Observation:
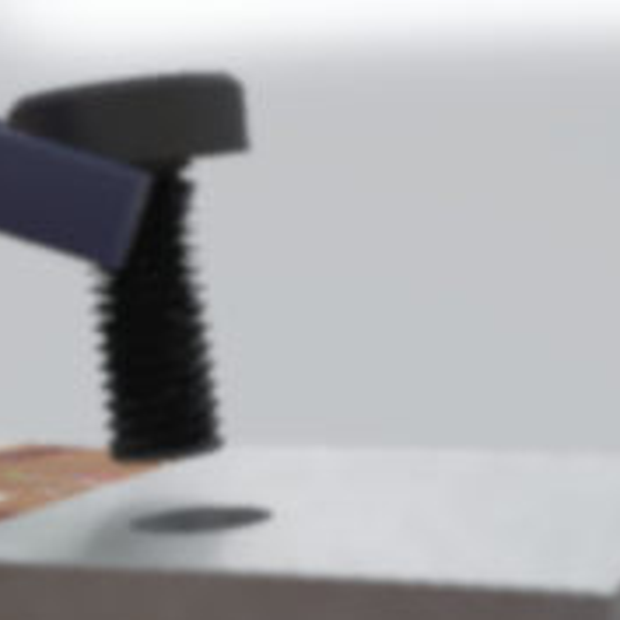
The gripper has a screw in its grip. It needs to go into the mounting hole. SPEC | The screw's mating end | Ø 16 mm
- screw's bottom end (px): (167, 453)
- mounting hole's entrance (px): (201, 519)
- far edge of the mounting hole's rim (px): (199, 506)
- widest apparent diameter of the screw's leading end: 109 px
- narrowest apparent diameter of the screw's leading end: 18 px
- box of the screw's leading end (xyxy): [113, 442, 221, 464]
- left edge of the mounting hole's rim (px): (128, 525)
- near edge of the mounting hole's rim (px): (202, 532)
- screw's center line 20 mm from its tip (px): (148, 303)
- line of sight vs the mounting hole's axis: 79.6°

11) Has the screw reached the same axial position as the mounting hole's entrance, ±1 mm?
no
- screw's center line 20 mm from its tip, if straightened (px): (156, 302)
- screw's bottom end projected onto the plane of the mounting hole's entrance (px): (170, 494)

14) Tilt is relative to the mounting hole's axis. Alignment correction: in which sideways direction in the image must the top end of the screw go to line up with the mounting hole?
Right

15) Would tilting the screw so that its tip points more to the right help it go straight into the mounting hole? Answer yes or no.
no

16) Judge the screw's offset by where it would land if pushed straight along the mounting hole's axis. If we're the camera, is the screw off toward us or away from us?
away from us

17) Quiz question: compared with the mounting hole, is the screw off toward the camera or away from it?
Away from it

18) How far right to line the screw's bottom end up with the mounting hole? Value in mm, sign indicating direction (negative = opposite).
3.6
